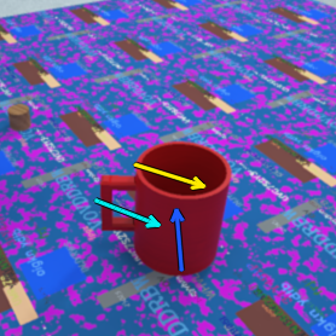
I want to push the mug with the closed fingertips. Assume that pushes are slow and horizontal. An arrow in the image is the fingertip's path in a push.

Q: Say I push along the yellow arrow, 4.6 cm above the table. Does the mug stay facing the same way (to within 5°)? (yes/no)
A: no

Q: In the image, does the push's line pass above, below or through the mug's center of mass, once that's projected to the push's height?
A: Above it

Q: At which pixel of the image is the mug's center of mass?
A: (171, 213)

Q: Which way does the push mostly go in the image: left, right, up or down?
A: right

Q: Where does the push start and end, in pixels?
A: From (135, 164) to (203, 186)
